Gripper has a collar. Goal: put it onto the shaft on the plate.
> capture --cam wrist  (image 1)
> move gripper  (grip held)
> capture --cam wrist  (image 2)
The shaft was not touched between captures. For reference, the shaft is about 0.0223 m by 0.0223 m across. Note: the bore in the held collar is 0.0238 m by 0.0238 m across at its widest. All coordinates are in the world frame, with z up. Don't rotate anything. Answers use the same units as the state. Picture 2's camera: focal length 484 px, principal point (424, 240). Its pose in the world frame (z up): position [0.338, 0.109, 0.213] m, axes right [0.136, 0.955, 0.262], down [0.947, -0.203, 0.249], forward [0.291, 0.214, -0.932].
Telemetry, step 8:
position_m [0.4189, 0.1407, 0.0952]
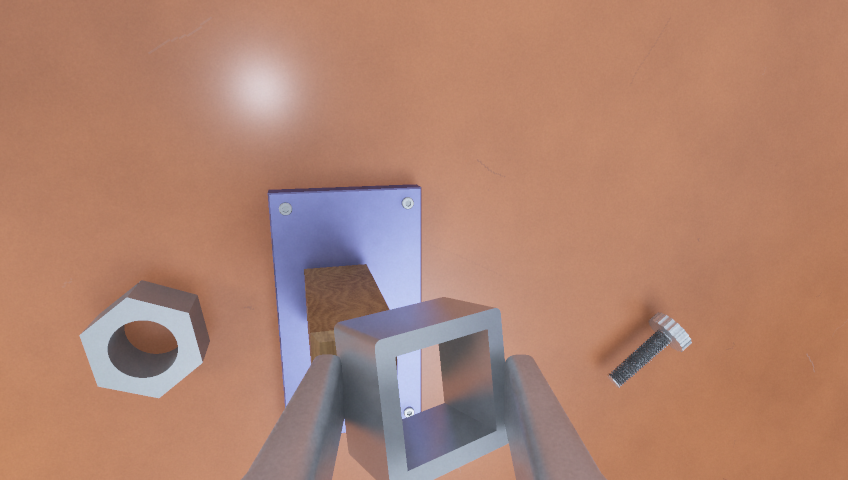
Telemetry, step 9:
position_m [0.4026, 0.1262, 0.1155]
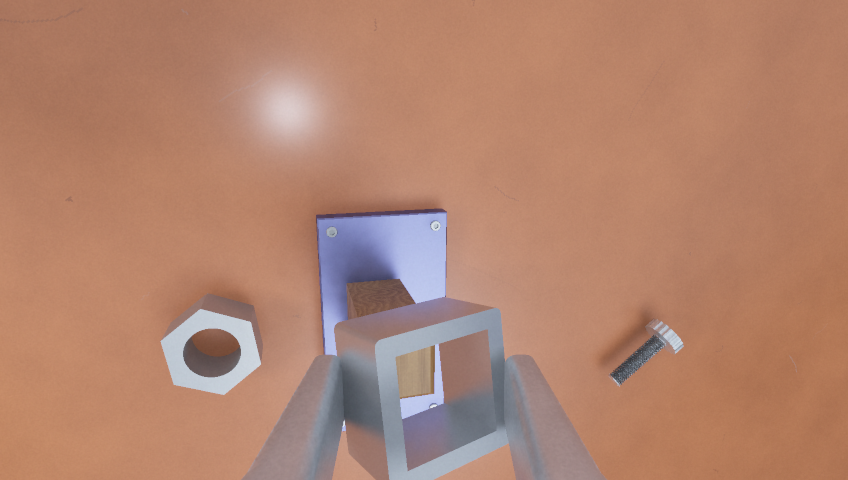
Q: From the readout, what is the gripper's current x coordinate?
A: 0.4026
